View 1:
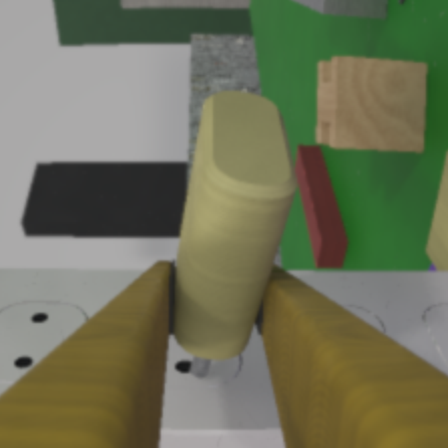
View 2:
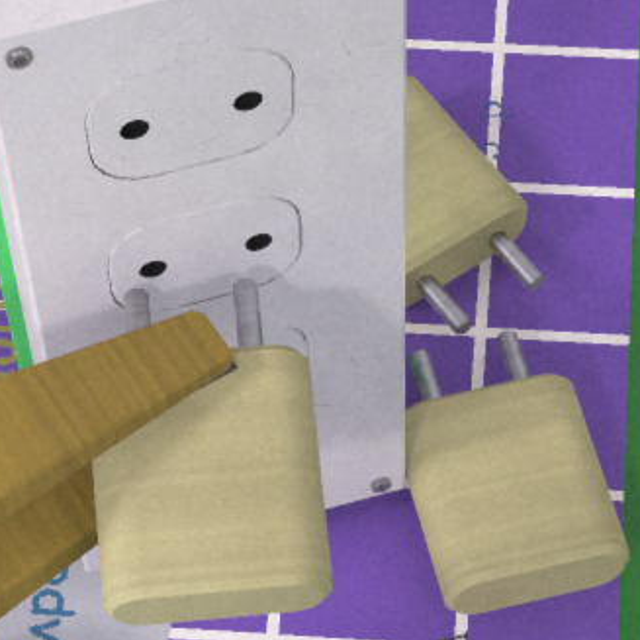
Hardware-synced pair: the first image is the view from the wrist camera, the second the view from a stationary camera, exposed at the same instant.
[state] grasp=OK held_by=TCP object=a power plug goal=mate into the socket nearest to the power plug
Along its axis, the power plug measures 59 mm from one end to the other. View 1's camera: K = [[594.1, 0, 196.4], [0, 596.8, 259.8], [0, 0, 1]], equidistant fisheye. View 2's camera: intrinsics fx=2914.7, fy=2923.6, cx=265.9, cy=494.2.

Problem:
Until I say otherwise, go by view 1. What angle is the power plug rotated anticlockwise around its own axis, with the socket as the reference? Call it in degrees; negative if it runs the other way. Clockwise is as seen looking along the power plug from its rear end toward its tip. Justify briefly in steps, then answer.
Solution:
Across its tip, its midline runs from (191, 340) to (207, 342)
Matched to the socket, that would run from (191, 340) to (207, 342)
So it's rolled about 0°
Final answer: 0
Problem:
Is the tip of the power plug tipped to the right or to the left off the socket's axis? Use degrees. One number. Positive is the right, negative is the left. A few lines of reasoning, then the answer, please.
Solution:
Tip at (199, 341)
50 mm back along its center line: (239, 170)
If it were straight, that would be at (202, 147)
The difference has a component of 35.7 px to the right
At about 5.02 px/mm, that's 35.7 / 5.02 = 7.1 mm
Its rear end leans asin(7.1 / 50) = 8° that way, so its tip points to the left
Final answer: -8
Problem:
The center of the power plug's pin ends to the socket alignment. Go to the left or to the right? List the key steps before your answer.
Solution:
Tip at (199, 341), socket at (185, 342)
Gap along the axis ≈ 3.3 mm
Pushed straight in, it lands at (199, 352)
Its miss has a component of 13.8 px to the right
Scale that way ≈ 3.96 px/mm
Offset = 13.8 / 3.96 = 3.5 mm
Final answer: Left
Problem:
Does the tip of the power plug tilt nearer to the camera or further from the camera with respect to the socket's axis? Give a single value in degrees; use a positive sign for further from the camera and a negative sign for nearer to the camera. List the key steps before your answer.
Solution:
If it were straight, the power plug would be seen about 52° from end-on
It's seen about 42° from end-on
Its rear end leans 52 - 42 = 10° nearer to the camera, so its tip points further from the camera
Final answer: 10
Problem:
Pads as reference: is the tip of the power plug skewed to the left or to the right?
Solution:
Left
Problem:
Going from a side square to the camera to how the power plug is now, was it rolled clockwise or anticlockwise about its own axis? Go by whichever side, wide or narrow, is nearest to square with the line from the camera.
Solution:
Anticlockwise
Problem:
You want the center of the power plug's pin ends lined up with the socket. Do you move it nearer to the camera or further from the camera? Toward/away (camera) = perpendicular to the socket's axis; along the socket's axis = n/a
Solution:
Further
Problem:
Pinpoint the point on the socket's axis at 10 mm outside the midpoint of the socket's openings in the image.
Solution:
(185, 310)
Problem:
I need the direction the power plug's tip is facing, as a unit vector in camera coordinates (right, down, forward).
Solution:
[-0.15, 0.75, 0.65]
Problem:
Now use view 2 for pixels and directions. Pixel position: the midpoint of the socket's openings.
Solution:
(206, 255)
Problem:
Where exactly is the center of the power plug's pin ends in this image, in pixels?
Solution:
(190, 287)
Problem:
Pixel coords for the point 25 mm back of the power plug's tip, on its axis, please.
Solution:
(202, 420)
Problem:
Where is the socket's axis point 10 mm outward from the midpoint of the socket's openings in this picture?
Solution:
(221, 302)
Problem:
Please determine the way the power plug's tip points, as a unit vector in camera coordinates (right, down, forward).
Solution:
[-0.09, -0.93, 0.36]
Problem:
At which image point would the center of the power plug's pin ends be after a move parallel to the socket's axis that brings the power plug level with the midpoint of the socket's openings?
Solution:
(185, 272)
